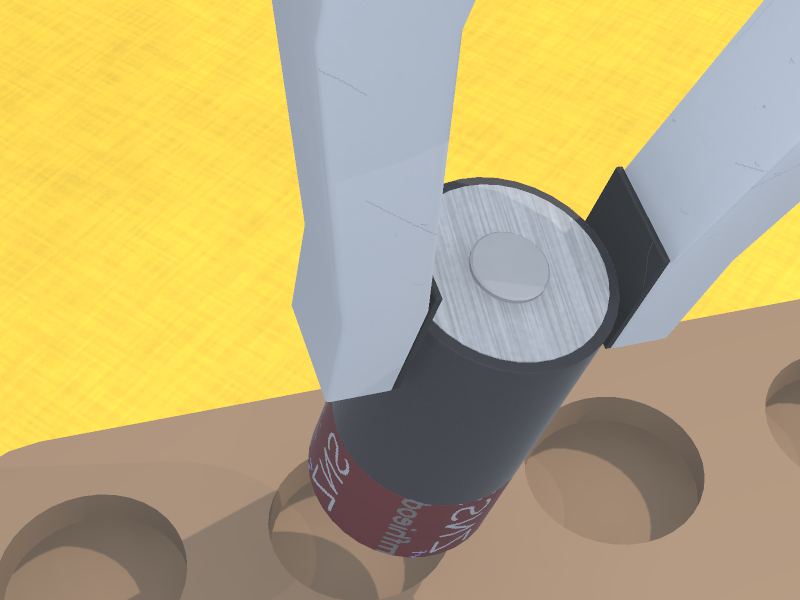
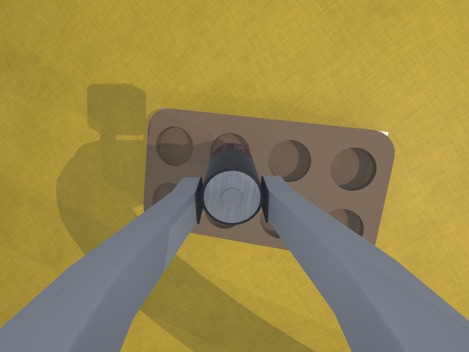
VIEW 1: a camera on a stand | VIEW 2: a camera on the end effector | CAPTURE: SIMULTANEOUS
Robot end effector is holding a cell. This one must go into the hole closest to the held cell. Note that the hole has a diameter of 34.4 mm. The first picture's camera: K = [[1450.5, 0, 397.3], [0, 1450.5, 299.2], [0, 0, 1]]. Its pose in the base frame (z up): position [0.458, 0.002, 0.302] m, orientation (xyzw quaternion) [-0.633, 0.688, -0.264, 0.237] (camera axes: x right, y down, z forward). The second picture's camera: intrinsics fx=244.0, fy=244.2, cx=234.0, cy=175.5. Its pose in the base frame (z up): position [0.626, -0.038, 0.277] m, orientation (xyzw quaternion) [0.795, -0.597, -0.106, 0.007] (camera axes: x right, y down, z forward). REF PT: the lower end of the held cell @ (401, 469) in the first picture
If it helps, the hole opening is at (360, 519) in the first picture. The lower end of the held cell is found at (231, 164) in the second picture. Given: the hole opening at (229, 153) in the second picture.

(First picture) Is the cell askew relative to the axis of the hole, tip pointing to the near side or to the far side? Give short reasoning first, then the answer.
Tip at (401, 469)
50 mm back along its center line: (485, 312)
If it were straight, that would be at (405, 272)
The difference has a component of 32.3 px to the near side
At about 5.12 px/mm, that's 32.3 / 5.12 = 6.3 mm
Its back end leans asin(6.3 / 50) = 7° that way, so its tip points to the far side
Answer: far side
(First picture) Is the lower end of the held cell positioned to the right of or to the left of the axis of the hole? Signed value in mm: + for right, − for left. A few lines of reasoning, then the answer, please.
Tip at (401, 469), hole at (360, 519)
Gap along the axis ≈ 22.9 mm
Pushed straight in, it lands at (400, 540)
Its miss has a component of 39.8 px right
Scale that way ≈ 5.4 px/mm
Offset = 39.8 / 5.4 = 7.4 mm
Answer: 7.4
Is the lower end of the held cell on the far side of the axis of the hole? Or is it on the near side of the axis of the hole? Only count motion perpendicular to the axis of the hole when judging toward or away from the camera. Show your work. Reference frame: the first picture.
Tip at (401, 469), hole at (360, 519)
Gap along the axis ≈ 22.9 mm
Pushed straight in, it lands at (400, 540)
Its miss has a component of 21.7 px to the near side
Scale that way ≈ 4.61 px/mm
Offset = 21.7 / 4.61 = 4.7 mm
Answer: near side
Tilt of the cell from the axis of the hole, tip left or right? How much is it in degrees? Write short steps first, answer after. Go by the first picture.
Tip at (401, 469)
50 mm back along its center line: (485, 312)
If it were straight, that would be at (405, 272)
The difference has a component of 79.1 px right
At about 6.87 px/mm, that's 79.1 / 6.87 = 11.5 mm
Its back end leans asin(11.5 / 50) = 13° that way, so its tip points left
Answer: 13 deg left
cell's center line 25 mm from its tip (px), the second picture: (231, 175)
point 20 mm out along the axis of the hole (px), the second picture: (225, 154)
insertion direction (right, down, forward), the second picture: [0.16, -0.14, 0.98]
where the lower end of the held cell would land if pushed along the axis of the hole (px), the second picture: (236, 161)
